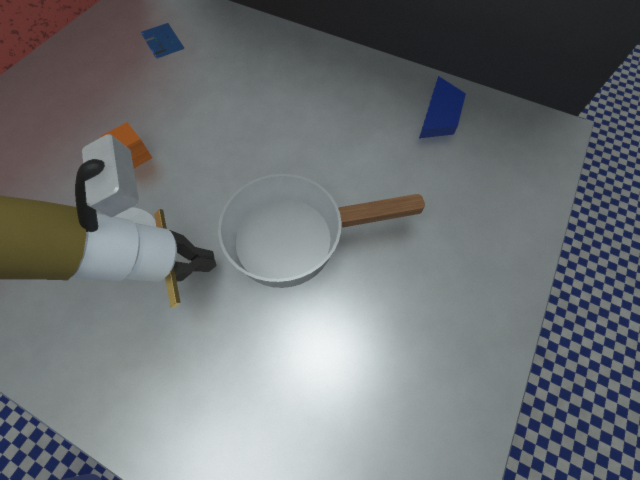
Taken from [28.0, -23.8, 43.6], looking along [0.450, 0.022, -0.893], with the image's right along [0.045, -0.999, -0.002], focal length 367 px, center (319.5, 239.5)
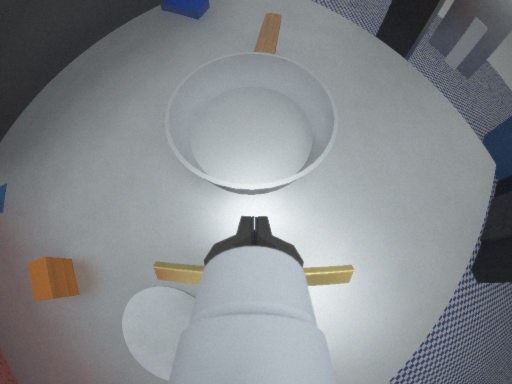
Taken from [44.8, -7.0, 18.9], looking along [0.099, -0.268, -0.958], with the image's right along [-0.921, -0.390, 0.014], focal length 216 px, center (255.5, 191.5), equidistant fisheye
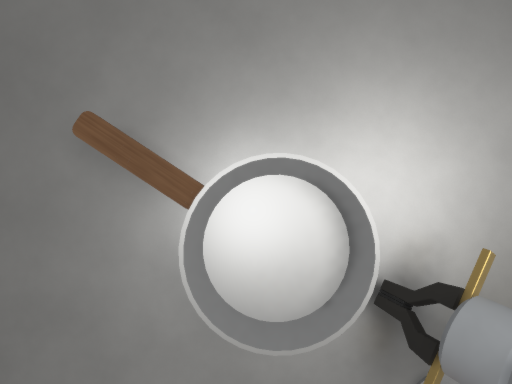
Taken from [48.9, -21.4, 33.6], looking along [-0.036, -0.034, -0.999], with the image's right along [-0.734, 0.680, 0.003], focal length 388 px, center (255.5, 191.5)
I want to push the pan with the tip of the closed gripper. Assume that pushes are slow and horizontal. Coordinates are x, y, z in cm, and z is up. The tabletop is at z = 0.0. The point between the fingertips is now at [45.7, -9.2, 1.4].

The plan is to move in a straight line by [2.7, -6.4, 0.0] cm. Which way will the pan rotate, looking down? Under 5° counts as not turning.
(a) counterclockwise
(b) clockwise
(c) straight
c

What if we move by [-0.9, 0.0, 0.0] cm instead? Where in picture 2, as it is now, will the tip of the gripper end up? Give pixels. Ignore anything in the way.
[264, 229]
